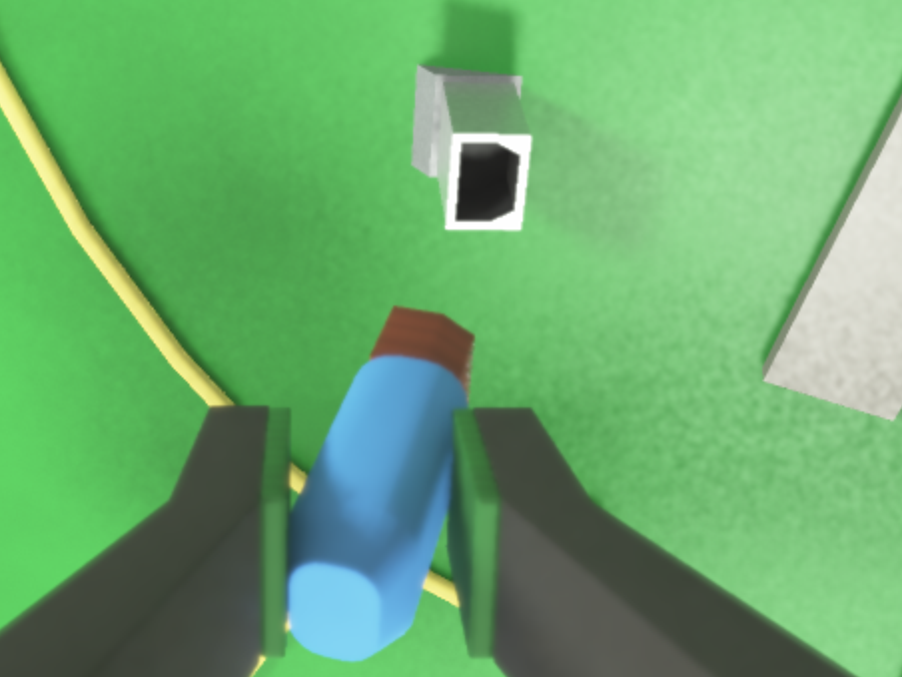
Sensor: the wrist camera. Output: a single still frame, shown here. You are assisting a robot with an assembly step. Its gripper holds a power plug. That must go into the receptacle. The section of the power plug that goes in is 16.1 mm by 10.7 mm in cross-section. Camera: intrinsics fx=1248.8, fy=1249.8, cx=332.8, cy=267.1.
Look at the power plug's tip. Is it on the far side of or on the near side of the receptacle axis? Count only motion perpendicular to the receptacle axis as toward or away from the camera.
Near side
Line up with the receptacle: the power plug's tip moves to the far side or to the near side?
Far side
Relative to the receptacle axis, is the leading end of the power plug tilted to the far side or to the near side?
Far side
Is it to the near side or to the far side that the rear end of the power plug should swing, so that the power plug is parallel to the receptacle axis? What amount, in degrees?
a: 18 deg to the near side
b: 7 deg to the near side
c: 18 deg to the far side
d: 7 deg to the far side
d
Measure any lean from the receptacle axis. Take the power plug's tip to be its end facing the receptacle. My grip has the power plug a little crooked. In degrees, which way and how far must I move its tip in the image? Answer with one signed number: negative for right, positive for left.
15°
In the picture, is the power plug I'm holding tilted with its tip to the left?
No
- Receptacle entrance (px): (487, 183)
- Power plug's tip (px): (431, 364)
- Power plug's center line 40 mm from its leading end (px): (350, 569)
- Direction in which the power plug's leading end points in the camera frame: [0.27, -0.46, 0.85]
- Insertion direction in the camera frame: [-0.01, -0.54, 0.84]
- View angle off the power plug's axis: 34 deg
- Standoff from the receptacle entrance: 67 mm
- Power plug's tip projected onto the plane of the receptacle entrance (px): (402, 133)
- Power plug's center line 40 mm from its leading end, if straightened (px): (460, 599)
